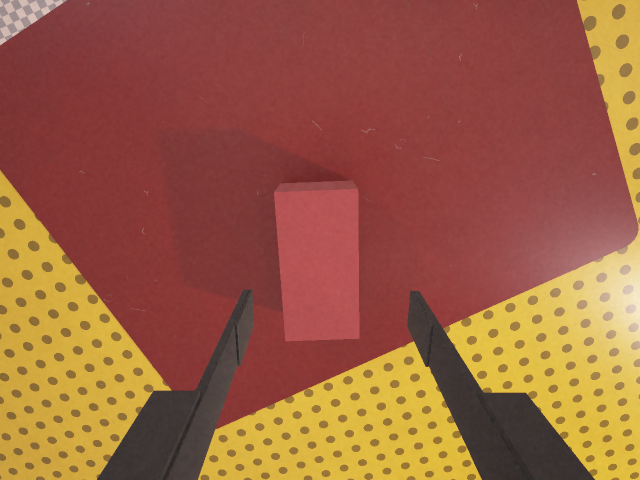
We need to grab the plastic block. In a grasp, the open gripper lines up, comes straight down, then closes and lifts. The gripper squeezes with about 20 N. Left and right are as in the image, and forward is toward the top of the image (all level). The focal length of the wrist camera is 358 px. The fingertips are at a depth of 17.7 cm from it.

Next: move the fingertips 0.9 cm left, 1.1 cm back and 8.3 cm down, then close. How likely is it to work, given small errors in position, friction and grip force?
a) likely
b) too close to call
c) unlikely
a

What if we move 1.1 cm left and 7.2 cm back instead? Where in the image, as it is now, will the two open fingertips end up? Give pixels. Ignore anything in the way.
(241, 424) and (379, 425)

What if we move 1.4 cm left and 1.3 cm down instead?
(231, 295) and (376, 296)

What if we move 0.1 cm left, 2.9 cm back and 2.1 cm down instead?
(260, 334) and (393, 335)

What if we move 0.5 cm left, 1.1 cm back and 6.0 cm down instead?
(263, 280) and (378, 281)
